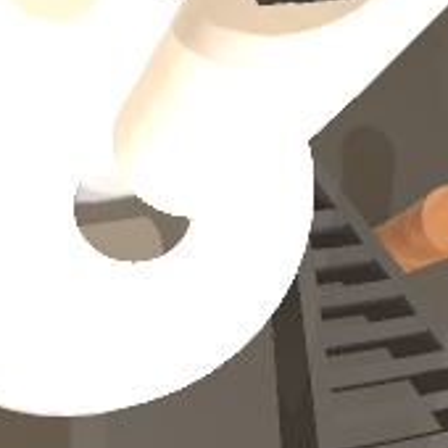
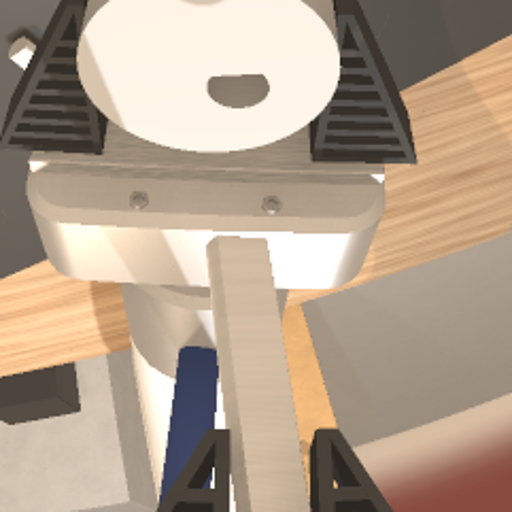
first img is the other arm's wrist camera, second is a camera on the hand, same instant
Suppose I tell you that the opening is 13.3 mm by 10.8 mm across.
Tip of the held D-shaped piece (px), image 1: [187, 144]
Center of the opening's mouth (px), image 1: [133, 206]
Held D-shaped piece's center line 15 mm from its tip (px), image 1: [254, 63]
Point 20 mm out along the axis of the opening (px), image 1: [157, 152]
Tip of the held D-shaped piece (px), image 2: [236, 244]
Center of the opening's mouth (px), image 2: [238, 88]
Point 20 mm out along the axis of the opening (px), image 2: [237, 166]
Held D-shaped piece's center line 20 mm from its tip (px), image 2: [250, 343]
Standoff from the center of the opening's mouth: 34.9 mm
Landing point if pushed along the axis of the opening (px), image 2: [237, 100]
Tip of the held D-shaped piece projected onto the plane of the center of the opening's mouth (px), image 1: [136, 241]
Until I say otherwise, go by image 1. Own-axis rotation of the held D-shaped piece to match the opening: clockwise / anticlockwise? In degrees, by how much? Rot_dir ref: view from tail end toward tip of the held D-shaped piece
23 degrees anticlockwise
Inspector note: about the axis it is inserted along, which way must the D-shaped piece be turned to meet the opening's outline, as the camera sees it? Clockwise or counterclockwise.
counterclockwise
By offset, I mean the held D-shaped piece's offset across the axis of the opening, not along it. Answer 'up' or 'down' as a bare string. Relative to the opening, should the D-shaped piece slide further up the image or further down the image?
up
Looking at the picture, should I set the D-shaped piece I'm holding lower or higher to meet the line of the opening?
higher
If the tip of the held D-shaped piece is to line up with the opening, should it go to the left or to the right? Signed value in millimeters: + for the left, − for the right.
0.1
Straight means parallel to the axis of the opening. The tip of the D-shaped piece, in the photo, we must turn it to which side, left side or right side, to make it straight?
right
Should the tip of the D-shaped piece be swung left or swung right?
It should be swung right.
